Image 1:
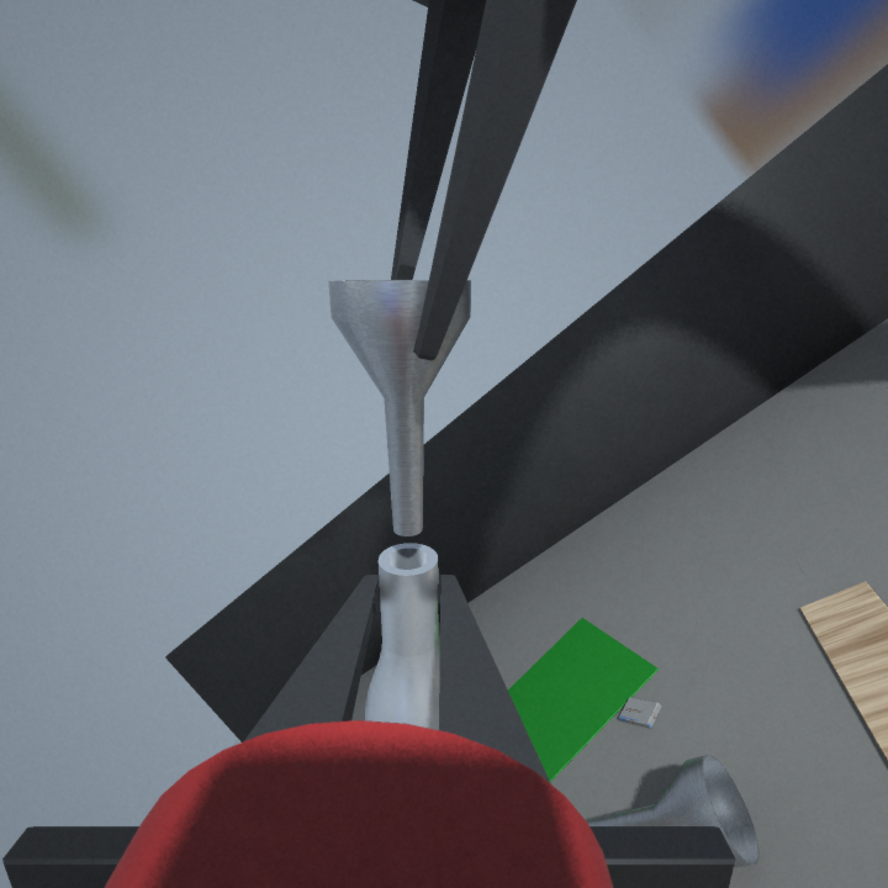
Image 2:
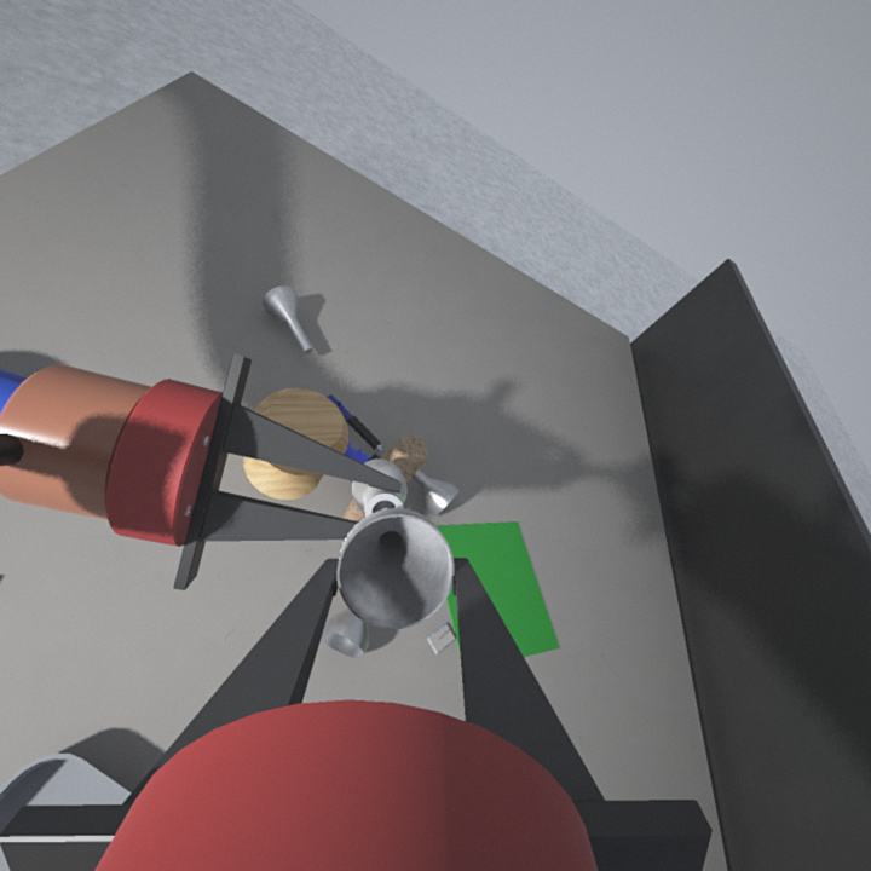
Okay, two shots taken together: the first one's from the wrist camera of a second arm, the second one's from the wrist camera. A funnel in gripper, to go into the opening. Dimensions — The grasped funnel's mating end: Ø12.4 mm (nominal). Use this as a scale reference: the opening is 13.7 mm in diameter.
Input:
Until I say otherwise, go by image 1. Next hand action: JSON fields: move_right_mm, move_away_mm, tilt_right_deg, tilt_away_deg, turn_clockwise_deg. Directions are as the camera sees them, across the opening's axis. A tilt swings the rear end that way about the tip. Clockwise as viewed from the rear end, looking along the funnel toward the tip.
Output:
{"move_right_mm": -0.2, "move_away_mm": 0.1, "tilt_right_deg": 0, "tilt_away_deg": 0, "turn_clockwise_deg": 0}
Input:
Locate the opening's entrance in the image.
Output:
(408, 558)
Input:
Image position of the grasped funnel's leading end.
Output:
(408, 529)
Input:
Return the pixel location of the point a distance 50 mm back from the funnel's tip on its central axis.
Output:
(403, 383)
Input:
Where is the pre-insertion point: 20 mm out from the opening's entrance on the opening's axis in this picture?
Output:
(406, 506)
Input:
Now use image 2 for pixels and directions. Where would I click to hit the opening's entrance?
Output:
(384, 512)
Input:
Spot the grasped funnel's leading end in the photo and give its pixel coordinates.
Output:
(385, 518)
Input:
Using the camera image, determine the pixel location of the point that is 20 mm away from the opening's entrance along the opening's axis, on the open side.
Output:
(386, 521)
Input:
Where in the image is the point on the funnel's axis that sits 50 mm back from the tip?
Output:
(391, 546)
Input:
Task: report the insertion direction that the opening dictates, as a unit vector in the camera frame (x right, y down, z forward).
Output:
[-0.15, -0.06, 0.99]
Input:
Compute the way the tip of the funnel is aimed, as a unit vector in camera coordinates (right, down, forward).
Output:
[-0.15, -0.06, 0.99]
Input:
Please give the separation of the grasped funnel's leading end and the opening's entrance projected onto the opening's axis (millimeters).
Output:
11 mm
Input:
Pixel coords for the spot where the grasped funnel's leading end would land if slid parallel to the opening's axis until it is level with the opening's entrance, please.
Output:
(384, 513)
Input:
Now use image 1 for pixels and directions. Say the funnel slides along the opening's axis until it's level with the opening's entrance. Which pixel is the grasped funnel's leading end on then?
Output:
(408, 558)
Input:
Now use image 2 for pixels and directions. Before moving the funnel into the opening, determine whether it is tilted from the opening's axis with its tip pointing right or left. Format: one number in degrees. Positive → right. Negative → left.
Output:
0
